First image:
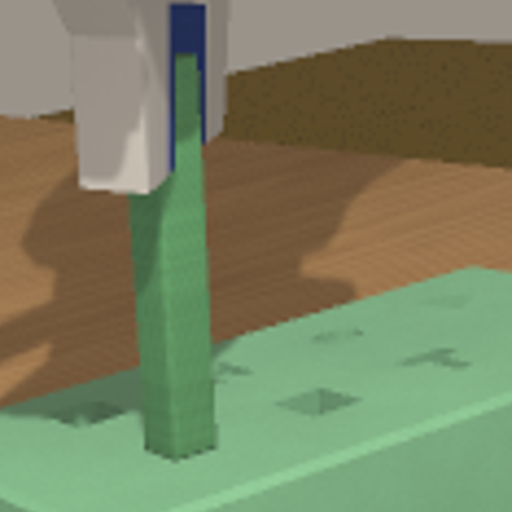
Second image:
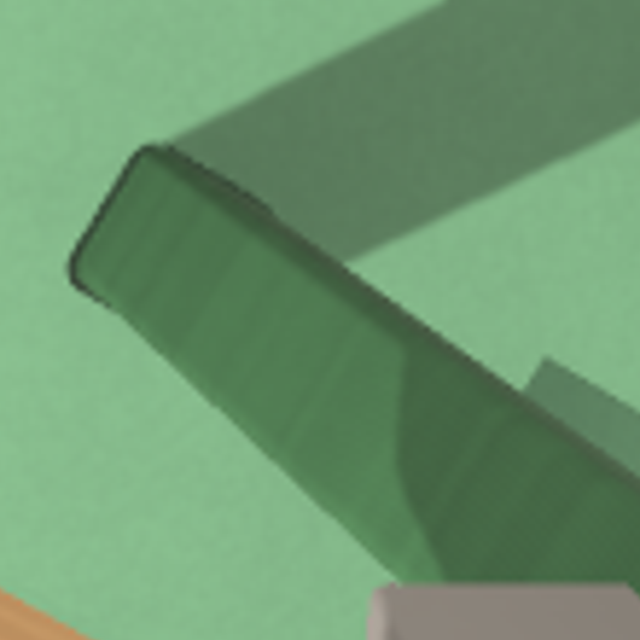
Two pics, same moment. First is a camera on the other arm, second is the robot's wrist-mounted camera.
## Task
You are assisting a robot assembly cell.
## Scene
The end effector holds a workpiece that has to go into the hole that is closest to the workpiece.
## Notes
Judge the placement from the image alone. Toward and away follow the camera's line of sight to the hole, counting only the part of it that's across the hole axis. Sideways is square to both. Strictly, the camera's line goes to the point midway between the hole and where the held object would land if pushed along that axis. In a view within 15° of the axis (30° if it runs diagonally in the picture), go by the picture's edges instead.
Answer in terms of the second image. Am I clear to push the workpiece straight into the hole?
Yes. It's lined up and straight, so push it straight in.
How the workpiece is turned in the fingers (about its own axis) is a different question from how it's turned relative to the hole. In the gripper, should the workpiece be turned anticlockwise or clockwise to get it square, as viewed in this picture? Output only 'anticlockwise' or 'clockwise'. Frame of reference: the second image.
anticlockwise
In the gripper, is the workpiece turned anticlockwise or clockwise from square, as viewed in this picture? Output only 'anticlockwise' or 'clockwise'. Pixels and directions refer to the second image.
clockwise
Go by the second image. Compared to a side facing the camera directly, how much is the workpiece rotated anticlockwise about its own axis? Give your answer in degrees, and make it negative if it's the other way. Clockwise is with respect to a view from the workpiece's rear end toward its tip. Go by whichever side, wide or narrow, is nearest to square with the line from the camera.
8
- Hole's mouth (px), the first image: [181, 447]
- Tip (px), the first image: [180, 445]
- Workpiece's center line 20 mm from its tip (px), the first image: [173, 314]
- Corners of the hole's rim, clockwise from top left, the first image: [140, 448], [186, 433], [223, 445], [175, 461]
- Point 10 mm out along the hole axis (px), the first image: [177, 382]
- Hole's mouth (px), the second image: [170, 245]
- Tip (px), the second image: [173, 245]
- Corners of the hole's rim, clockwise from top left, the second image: [146, 134], [282, 214], [194, 356], [58, 277]
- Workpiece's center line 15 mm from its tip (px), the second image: [333, 376]
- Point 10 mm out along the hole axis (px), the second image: [271, 329]
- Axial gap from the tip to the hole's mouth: 0.2 mm
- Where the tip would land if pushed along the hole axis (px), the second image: [172, 244]
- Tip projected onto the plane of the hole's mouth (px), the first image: [180, 446]
